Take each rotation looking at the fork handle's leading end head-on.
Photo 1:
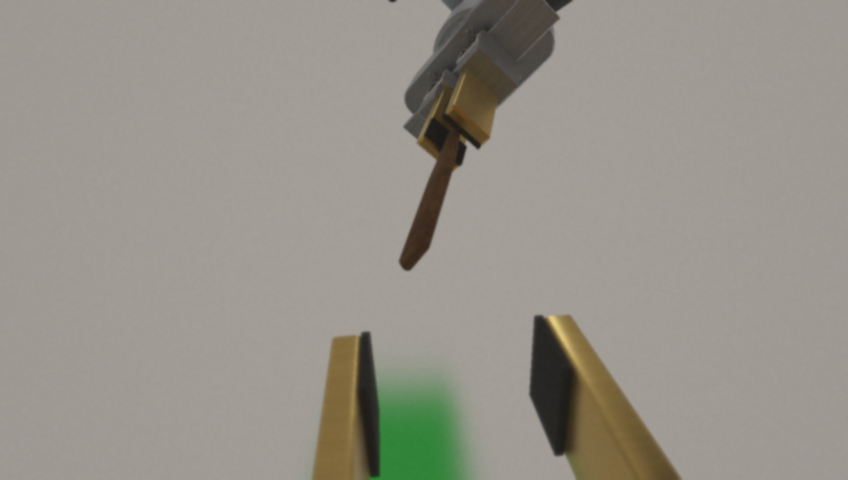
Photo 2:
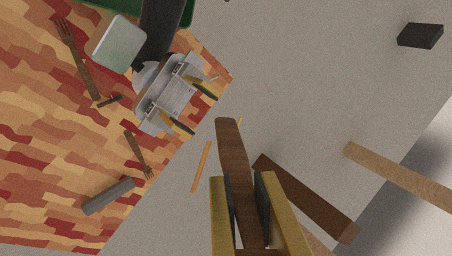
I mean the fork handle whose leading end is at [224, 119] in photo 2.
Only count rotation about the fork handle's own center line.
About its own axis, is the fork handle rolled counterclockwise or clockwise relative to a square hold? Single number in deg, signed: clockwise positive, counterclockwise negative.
-9.0

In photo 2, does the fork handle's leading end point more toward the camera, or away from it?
away
